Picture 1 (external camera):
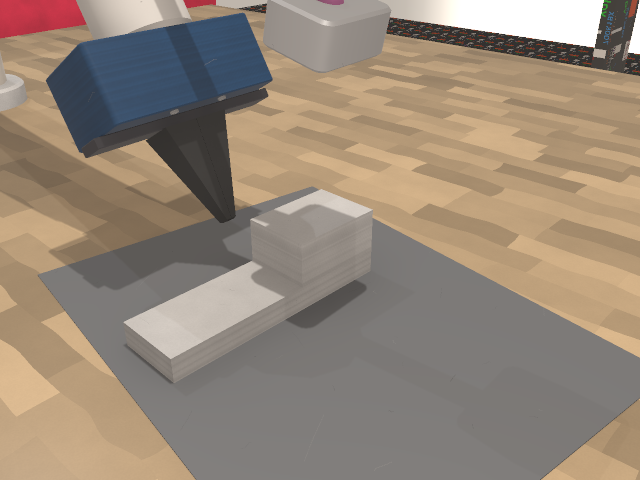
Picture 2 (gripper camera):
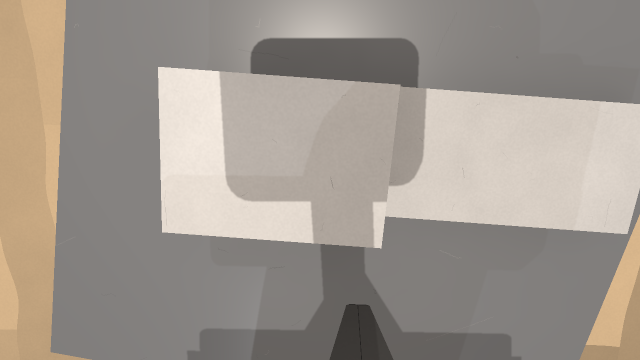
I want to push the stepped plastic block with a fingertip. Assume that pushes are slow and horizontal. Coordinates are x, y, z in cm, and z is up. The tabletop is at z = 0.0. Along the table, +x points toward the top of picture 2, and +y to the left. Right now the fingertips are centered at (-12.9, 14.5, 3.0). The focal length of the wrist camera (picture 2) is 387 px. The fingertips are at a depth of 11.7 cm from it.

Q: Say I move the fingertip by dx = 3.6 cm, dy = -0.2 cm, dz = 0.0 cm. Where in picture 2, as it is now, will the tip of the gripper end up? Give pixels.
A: (366, 193)

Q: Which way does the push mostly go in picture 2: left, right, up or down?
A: up

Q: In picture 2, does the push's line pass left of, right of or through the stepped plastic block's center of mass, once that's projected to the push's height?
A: Through it

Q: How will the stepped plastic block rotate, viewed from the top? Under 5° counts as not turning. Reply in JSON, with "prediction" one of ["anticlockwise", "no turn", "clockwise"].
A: {"prediction": "no turn"}

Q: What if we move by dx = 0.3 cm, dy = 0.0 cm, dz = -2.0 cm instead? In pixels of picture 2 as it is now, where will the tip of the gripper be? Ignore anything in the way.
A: (352, 268)

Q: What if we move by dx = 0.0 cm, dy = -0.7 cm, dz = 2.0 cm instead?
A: (390, 354)
